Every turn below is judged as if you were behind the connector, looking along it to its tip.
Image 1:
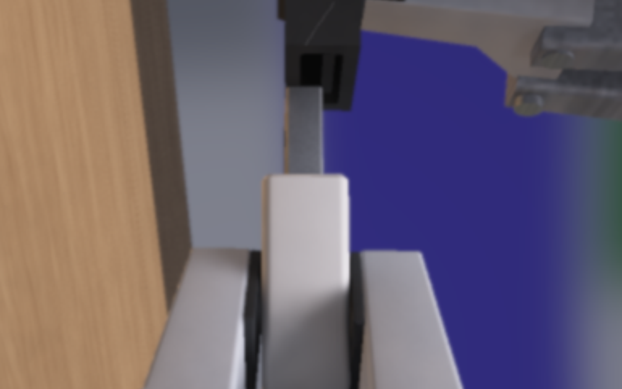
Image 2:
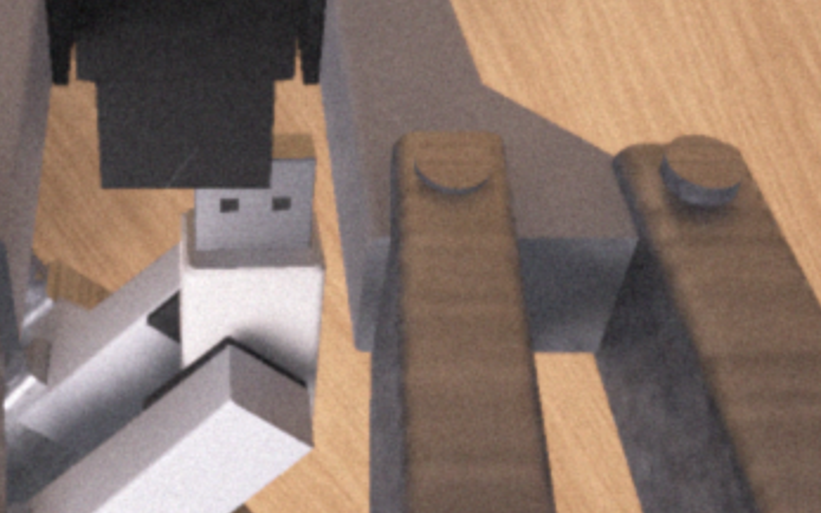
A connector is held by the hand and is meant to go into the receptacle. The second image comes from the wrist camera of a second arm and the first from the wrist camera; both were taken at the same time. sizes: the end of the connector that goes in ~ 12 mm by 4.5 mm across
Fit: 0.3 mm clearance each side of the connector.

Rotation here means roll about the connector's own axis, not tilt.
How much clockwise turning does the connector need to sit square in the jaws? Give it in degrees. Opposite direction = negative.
-2
